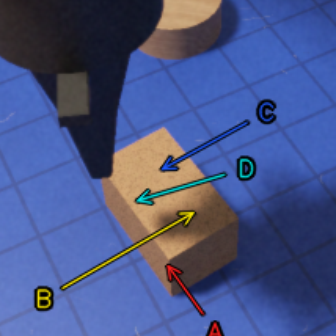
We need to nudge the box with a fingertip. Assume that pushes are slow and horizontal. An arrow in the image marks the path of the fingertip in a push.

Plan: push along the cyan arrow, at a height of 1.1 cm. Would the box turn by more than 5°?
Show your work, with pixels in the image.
The push goes from (224, 174) to (138, 200).
In the image, it goes mostly left.
The center of mass is at (167, 210). Projected to the push's height, it's at (168, 219).
The push's line passes above the center of mass.
Pushing left, above the center of mass, turns it counterclockwise.
Answer: Yes.
